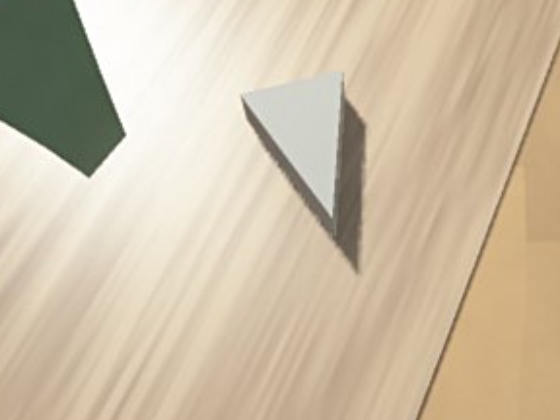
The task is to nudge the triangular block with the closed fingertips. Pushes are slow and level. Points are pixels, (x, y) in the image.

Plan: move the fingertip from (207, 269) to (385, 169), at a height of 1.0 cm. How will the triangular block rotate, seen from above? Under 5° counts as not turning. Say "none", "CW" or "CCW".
CCW
